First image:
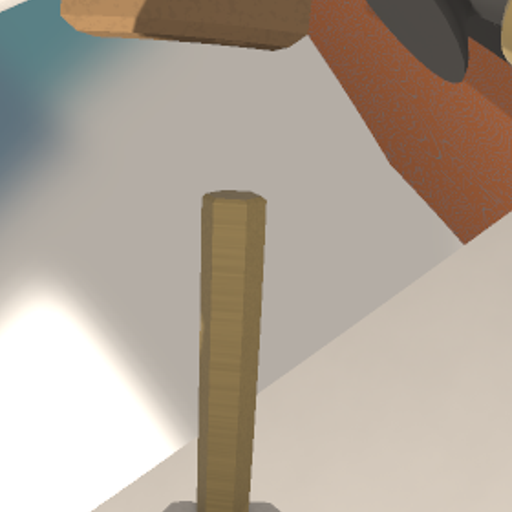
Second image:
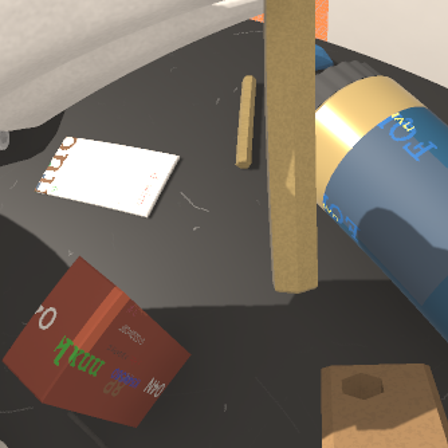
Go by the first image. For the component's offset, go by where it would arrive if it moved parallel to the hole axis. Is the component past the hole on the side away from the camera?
No
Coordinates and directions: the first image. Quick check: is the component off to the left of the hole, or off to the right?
It's off to the right.
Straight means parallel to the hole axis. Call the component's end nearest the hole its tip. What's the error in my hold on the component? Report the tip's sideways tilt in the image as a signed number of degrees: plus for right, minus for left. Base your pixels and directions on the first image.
-5°
